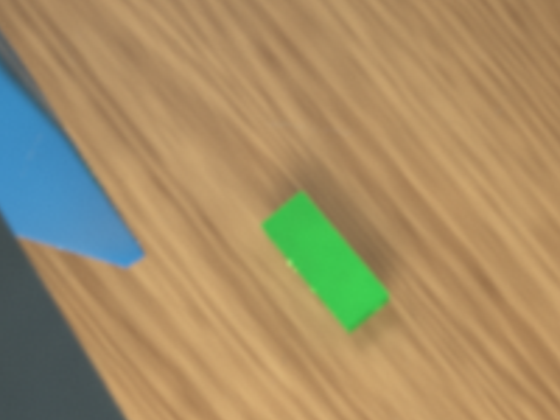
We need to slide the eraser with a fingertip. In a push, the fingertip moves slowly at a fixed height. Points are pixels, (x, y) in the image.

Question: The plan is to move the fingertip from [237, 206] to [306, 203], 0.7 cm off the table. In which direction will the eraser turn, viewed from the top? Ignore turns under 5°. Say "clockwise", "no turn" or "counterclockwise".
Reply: clockwise
